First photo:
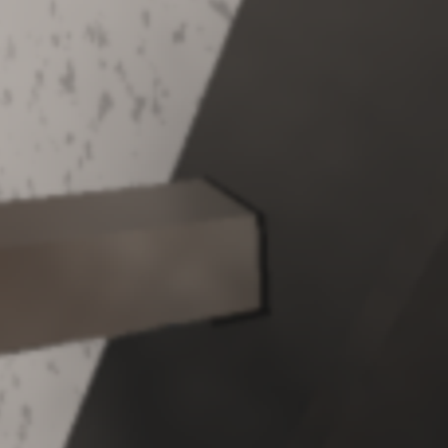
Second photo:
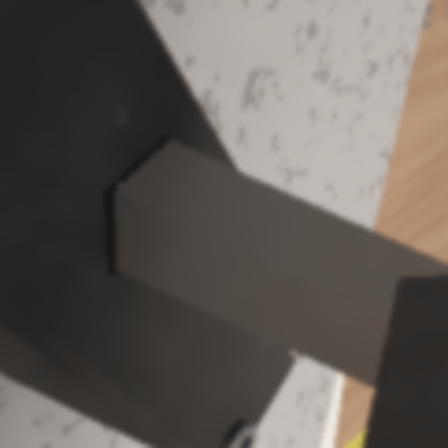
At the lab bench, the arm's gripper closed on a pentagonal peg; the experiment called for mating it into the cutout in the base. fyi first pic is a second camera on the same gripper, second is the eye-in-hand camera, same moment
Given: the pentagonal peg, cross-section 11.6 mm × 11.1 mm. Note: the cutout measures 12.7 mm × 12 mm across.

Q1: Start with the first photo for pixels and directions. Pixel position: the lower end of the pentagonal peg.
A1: [220, 251]

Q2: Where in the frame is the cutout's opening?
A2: [224, 254]

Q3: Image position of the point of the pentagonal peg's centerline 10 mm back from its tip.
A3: [117, 267]

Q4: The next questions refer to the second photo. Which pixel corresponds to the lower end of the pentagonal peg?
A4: [154, 209]

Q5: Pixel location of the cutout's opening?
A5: [150, 211]

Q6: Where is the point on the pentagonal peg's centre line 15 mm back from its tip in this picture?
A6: [307, 279]

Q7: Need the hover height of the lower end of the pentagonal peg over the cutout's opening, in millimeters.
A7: 0.2

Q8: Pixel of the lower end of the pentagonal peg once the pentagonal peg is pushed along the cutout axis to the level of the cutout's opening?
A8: [152, 209]

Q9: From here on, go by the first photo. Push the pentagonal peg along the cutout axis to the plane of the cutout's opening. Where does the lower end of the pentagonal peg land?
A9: [222, 251]

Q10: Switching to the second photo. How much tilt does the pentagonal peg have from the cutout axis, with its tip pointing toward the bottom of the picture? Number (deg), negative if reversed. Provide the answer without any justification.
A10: 0

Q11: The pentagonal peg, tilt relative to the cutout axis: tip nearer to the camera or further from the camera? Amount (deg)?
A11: 0°

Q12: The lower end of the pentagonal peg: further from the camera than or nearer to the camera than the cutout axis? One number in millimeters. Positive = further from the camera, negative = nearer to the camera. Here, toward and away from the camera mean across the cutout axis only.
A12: 0.1
